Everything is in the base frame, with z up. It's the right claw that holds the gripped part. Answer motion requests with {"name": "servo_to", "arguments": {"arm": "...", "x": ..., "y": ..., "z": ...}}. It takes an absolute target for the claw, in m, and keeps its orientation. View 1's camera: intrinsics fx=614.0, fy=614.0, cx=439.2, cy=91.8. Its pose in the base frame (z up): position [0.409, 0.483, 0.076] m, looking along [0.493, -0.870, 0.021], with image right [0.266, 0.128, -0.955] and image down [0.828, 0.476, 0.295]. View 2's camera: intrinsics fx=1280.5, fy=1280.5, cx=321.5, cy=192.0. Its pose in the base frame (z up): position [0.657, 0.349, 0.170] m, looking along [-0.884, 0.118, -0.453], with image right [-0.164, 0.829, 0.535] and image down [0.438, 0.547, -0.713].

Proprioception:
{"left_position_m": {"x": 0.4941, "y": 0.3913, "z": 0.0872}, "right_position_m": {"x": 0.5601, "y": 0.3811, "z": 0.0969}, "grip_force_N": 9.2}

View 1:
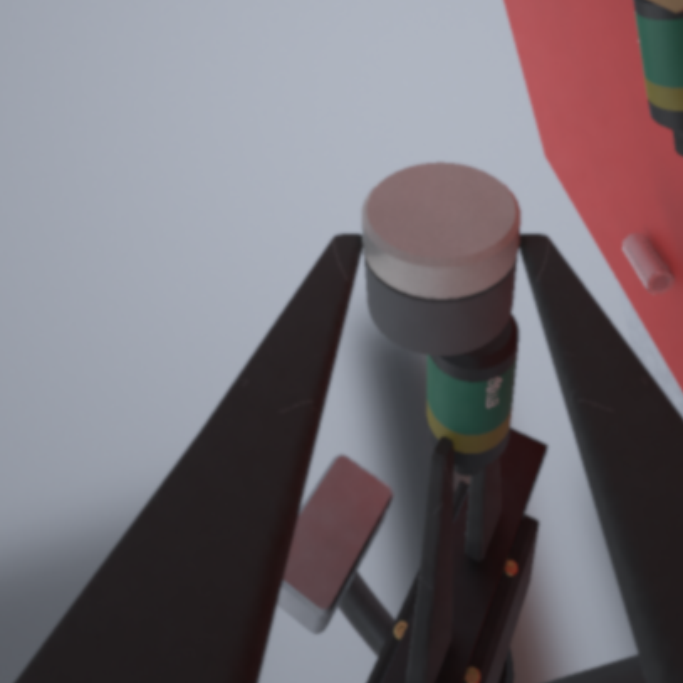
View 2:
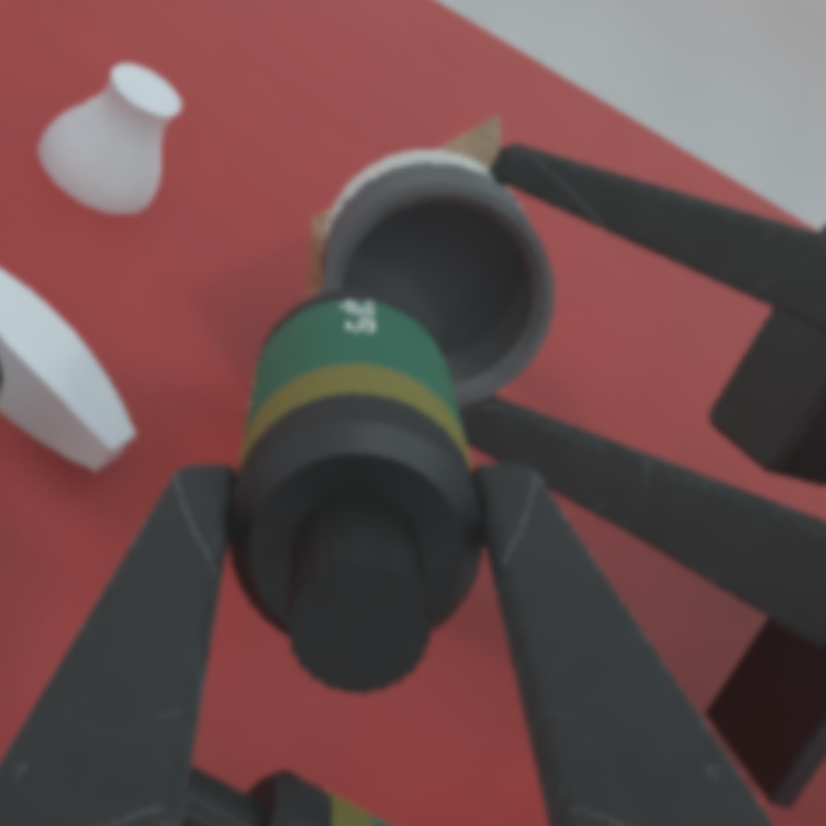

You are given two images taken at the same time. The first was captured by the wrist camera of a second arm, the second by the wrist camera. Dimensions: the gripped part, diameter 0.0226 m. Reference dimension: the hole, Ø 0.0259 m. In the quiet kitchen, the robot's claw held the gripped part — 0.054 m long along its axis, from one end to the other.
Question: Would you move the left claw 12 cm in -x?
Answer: {"name": "servo_to", "arguments": {"arm": "left", "x": 0.3741, "y": 0.3913, "z": 0.0872}}
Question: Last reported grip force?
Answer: 9.2 N
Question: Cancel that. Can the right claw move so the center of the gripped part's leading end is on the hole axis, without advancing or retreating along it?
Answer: {"name": "servo_to", "arguments": {"arm": "right", "x": 0.5575, "y": 0.3891, "z": 0.1058}}
